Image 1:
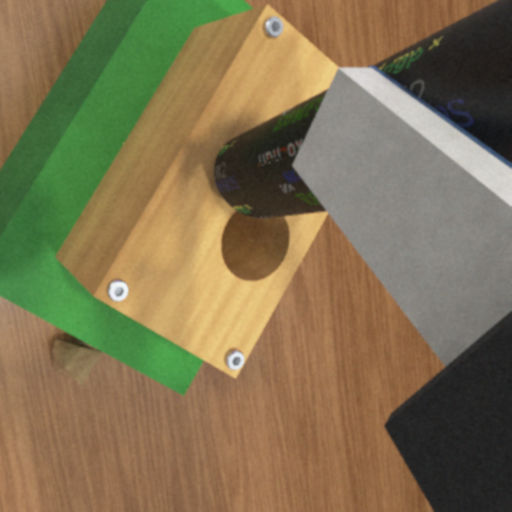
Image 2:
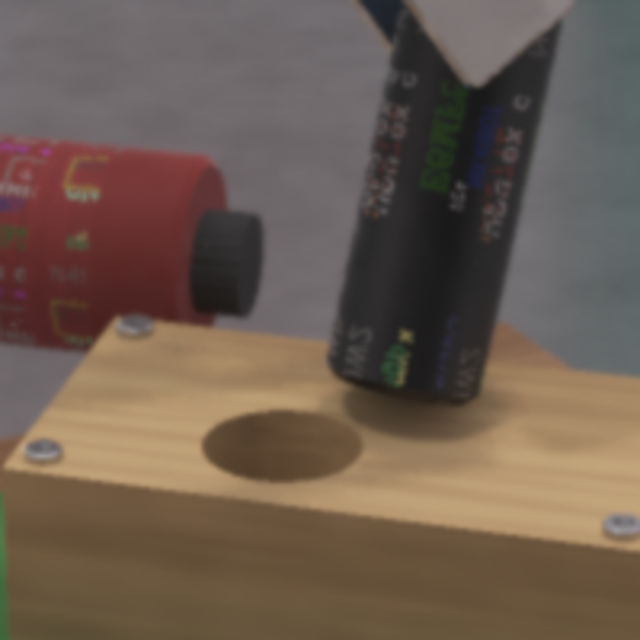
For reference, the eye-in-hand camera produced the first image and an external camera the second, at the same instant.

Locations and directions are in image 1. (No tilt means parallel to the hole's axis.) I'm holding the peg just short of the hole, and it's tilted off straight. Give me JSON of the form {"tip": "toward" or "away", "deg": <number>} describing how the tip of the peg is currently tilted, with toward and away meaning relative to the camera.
{"tip": "away", "deg": 18}
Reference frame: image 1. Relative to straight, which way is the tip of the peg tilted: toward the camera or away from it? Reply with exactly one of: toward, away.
away
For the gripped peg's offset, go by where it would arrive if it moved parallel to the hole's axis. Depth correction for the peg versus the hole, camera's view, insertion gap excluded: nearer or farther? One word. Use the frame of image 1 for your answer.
farther
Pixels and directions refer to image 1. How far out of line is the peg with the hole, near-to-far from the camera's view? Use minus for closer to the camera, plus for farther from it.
-11.9 mm
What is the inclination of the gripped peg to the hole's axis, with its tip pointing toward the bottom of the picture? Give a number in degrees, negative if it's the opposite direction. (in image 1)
+12
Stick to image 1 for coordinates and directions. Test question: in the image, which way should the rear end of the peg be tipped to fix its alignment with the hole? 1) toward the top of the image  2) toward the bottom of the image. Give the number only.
2
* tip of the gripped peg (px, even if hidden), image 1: (253, 176)
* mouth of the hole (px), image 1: (256, 241)
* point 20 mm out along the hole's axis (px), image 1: (307, 260)
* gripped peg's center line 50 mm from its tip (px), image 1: (374, 139)
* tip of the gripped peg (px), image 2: (400, 389)
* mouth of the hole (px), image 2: (282, 445)
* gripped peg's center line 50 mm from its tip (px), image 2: (462, 102)
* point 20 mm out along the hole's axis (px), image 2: (282, 338)
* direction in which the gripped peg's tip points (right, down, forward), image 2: [-0.20, 0.96, 0.20]
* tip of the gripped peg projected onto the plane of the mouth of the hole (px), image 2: (399, 413)
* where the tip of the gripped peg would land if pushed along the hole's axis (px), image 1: (243, 174)
